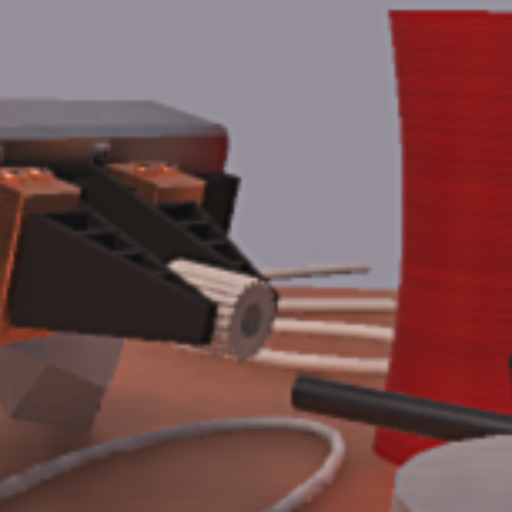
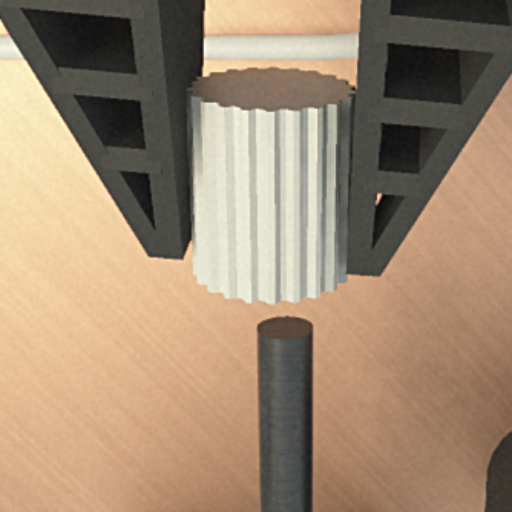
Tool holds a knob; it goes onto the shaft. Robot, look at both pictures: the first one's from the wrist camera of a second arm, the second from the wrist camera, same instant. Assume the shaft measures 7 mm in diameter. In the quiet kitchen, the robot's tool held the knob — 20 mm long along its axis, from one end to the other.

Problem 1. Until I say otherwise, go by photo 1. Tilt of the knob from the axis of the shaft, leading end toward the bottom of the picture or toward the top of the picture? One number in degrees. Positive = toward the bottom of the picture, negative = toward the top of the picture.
5
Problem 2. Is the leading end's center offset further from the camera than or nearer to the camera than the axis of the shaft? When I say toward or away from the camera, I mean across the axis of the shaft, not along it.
nearer
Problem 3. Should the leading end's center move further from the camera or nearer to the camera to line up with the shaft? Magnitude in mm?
further, 2.6 mm
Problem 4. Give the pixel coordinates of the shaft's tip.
(300, 392)
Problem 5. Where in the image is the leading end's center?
(251, 320)
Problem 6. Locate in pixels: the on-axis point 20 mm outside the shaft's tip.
(216, 375)
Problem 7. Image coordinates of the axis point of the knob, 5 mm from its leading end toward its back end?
(231, 315)
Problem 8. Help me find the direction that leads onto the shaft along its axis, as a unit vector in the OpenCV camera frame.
[0.81, 0.09, -0.58]
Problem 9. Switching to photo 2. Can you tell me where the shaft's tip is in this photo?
(285, 327)
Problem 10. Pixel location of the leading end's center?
(273, 268)
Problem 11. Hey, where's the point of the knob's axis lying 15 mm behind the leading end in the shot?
(272, 134)
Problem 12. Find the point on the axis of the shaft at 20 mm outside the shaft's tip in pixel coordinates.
(284, 169)
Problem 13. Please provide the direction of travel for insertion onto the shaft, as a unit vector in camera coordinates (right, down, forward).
[-0.04, 0.95, 0.32]
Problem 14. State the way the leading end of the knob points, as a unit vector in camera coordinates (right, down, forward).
[-0.05, 0.92, 0.39]
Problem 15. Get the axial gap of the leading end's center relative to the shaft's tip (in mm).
12.4 mm
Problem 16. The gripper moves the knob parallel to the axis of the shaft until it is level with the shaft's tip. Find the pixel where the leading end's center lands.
(274, 372)
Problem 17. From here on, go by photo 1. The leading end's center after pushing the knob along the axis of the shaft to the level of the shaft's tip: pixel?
(304, 330)
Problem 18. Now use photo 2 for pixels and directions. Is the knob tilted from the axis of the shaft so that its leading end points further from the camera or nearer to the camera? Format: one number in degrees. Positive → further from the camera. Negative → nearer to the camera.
5
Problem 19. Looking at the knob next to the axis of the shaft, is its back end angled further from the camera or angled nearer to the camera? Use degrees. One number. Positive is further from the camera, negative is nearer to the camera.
-5
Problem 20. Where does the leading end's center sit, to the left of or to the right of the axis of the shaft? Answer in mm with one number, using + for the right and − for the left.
-1.3
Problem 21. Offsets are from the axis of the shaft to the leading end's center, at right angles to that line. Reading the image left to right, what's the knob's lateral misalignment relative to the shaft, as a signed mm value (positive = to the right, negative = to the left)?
-1.3 mm
